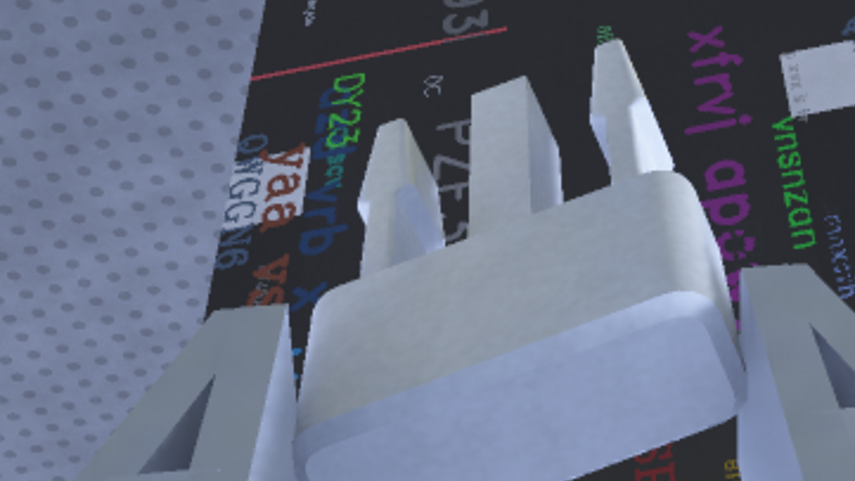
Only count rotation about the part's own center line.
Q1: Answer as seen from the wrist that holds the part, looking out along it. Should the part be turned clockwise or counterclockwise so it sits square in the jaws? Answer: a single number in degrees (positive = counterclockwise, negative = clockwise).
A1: -19
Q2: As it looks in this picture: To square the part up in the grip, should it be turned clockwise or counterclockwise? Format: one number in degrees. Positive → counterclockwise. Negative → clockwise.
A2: -19
